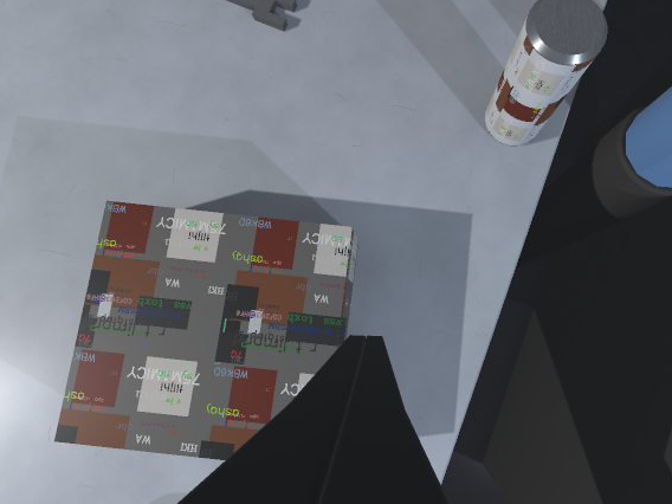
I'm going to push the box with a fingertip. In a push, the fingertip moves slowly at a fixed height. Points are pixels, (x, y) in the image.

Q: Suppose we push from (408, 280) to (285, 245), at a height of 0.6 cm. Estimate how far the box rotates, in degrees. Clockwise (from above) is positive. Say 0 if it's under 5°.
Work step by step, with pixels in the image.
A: In the image, it goes mostly left.
The center of mass is at (224, 329). Projected to the push's height, it's at (235, 328).
The push's line passes above the center of mass.
Pushing left, above the center of mass, turns it counterclockwise.
Answer: -21
